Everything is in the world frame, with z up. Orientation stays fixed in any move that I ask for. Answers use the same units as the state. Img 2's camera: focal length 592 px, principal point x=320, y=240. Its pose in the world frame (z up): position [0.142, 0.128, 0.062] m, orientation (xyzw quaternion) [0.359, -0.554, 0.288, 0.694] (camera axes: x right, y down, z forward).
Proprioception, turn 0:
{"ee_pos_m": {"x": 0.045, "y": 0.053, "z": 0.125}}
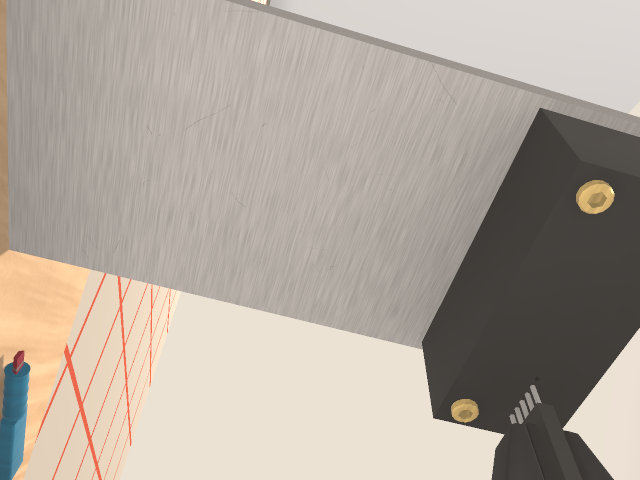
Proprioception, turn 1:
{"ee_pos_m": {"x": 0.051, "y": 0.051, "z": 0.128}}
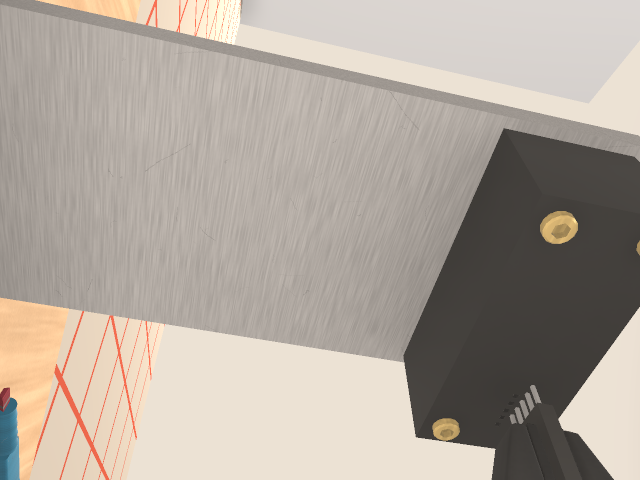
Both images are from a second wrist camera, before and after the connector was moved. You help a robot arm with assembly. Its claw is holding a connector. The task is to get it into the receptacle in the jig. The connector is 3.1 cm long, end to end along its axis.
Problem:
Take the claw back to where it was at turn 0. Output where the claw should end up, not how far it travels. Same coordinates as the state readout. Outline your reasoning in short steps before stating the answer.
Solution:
Now at {"x": 0.051, "y": 0.051, "z": 0.128}
Move by {"x": -0.006, "y": 0.002, "z": -0.003}
x: 0.051 - 0.006 = 0.045
y: 0.051 + 0.002 = 0.053
z: 0.128 - 0.003 = 0.125
Final answer: {"x": 0.045, "y": 0.053, "z": 0.125}
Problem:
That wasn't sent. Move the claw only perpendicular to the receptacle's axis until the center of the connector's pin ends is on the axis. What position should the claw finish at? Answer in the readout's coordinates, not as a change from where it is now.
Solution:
{"x": 0.044, "y": 0.051, "z": 0.128}
